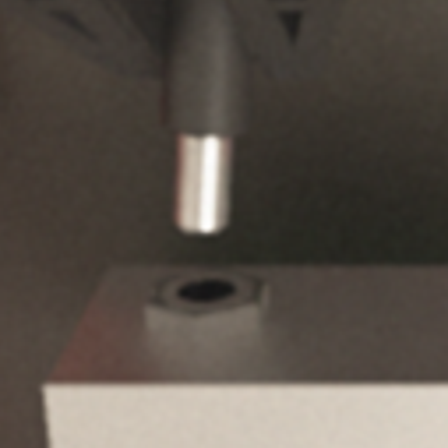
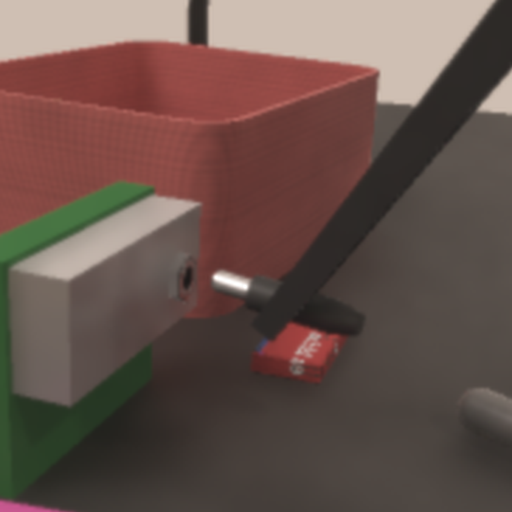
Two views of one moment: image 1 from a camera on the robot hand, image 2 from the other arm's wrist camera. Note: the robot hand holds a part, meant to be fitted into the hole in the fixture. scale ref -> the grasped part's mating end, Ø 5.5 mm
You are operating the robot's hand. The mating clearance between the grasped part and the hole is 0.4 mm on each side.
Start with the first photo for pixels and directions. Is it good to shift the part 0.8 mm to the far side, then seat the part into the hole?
Not yet. Swing the part's tail end 7 degrees left and 3 degrees to the near side, pivoting on its tip. Then make that move, and slide it straight in.
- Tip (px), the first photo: (200,227)
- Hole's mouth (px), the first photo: (206,291)
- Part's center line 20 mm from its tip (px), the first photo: (210,36)
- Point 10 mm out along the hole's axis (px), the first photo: (200,202)
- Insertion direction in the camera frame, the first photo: [0.00, 0.93, 0.37]
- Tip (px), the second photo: (215,280)
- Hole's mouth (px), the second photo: (187,278)
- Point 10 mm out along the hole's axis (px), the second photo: (224,284)
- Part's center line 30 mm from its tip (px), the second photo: (322,313)
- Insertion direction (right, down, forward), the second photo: [-0.94, -0.18, 0.28]
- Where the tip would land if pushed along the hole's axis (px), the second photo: (188,275)
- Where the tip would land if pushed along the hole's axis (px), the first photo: (205,294)
